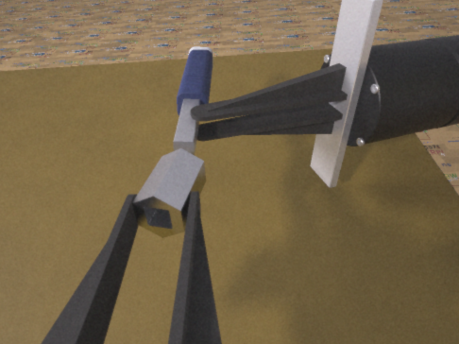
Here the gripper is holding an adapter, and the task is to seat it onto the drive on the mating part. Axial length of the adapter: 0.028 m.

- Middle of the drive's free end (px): (183, 149)
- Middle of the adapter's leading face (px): (184, 168)
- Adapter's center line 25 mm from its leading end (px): (161, 210)
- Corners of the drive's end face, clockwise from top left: (172, 141), (193, 141), (194, 158), (174, 157)
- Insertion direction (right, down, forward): [0.00, -0.53, 0.85]
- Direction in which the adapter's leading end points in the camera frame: [0.23, -0.53, 0.82]
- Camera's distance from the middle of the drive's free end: 16.0 cm
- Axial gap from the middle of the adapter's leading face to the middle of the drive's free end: 13.2 mm
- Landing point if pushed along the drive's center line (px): (187, 149)
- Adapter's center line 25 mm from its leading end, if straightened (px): (176, 211)
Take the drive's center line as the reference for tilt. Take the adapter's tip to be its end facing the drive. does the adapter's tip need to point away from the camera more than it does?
yes
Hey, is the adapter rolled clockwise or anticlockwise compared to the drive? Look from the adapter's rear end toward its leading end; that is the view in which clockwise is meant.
Anticlockwise
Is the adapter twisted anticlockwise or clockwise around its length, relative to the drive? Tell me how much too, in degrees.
Anticlockwise, 4°
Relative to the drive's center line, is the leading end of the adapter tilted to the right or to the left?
Right
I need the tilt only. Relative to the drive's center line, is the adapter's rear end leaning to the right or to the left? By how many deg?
Left, 13°
